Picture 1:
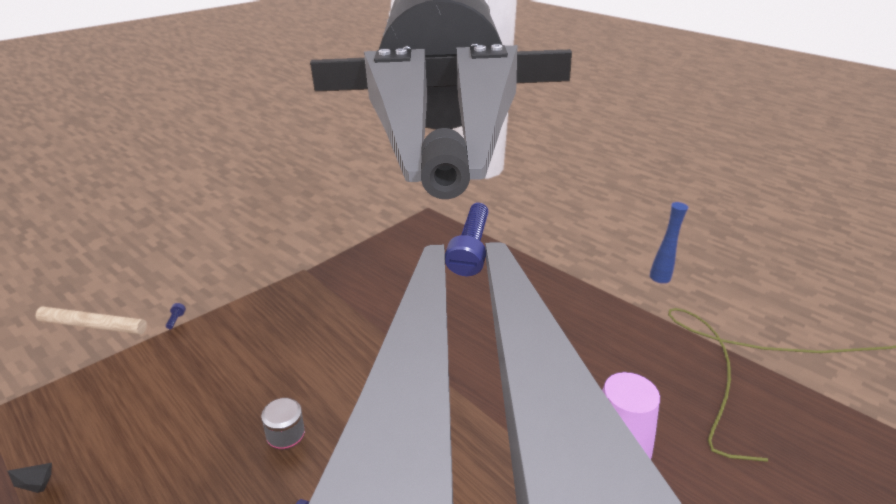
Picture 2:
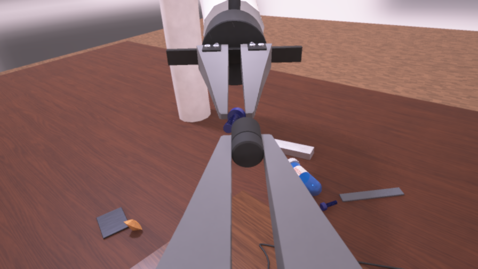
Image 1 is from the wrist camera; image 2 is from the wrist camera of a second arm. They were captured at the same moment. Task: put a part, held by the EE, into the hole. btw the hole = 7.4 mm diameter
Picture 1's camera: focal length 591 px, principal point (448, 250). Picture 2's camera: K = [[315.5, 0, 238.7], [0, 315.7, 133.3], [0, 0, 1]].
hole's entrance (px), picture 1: (445, 177)
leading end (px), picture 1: (479, 209)
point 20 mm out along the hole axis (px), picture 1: (446, 207)
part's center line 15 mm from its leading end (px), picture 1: (469, 241)
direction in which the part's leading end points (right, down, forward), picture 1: [0.23, -0.66, 0.72]
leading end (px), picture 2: (227, 128)
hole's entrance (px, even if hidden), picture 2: (245, 129)
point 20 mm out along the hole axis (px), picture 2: (244, 112)
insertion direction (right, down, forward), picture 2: [0.02, 0.52, -0.85]
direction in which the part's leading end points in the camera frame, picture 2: [-0.23, 0.37, -0.90]
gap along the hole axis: 11.6 mm
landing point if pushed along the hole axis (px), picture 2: (227, 139)
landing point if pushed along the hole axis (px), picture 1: (477, 192)
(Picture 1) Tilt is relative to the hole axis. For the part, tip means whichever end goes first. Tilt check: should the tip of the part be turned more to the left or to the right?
left
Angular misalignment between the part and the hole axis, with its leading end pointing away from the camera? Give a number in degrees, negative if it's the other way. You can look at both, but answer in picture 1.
-9
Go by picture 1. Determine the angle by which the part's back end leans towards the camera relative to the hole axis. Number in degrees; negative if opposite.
-9
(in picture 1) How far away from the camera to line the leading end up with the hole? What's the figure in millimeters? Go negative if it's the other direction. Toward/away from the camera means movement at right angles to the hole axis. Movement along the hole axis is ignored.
-6.5
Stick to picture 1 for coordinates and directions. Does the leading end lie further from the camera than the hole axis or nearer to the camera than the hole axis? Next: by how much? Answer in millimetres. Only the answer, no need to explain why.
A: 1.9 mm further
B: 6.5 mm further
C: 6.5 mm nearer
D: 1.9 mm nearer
B
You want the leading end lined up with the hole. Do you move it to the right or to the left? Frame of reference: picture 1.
left
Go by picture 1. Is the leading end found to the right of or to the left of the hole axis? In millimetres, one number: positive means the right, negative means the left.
9.7
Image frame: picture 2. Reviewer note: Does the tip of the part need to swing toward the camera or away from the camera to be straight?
The tip needs to swing 10° away from the camera.
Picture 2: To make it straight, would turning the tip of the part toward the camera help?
No
